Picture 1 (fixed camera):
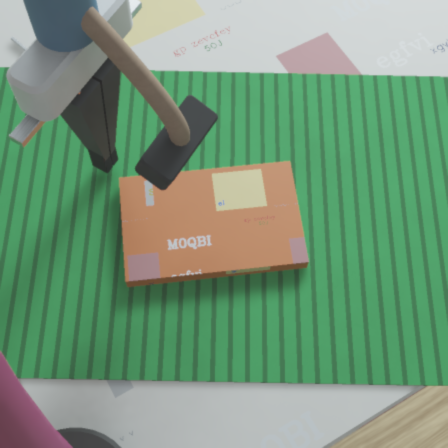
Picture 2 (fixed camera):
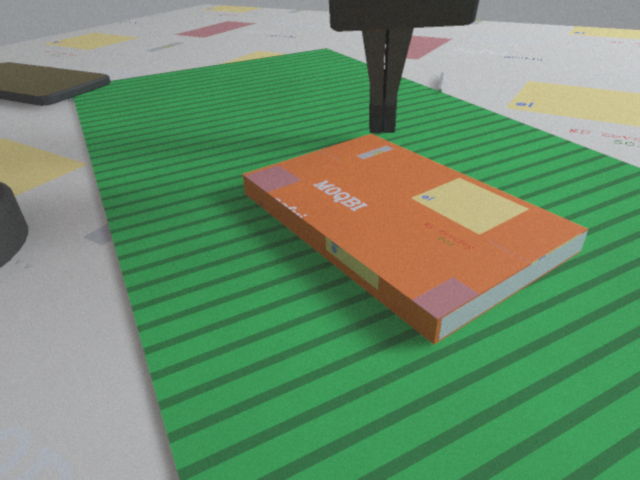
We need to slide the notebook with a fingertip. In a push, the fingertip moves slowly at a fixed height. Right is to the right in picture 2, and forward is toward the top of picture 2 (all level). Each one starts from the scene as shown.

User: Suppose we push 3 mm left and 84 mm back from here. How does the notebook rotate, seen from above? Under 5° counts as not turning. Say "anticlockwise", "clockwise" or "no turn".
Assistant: anticlockwise

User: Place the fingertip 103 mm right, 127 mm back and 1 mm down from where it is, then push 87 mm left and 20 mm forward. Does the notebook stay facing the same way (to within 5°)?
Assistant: No

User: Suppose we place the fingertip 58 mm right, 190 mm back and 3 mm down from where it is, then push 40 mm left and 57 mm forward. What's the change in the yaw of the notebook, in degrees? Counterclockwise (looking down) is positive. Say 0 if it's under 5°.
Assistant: 0

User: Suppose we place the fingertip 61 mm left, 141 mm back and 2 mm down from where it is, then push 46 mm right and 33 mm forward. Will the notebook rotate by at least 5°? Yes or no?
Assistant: No

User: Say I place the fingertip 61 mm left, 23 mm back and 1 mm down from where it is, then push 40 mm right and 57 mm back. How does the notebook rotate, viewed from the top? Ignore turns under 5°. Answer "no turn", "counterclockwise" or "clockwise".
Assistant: no turn

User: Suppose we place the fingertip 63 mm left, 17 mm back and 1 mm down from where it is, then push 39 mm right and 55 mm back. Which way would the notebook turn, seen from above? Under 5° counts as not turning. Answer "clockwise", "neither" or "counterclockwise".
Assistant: neither

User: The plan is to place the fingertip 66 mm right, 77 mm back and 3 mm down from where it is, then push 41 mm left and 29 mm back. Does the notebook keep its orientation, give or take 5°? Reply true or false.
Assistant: false

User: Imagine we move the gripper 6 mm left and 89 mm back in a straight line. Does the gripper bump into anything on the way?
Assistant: Yes

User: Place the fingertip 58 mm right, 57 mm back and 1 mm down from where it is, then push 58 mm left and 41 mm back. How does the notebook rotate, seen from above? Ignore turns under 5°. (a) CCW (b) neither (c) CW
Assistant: b

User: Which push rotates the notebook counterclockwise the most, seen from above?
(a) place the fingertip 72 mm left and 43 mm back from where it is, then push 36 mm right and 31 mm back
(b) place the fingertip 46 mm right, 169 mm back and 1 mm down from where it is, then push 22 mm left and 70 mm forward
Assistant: (b)
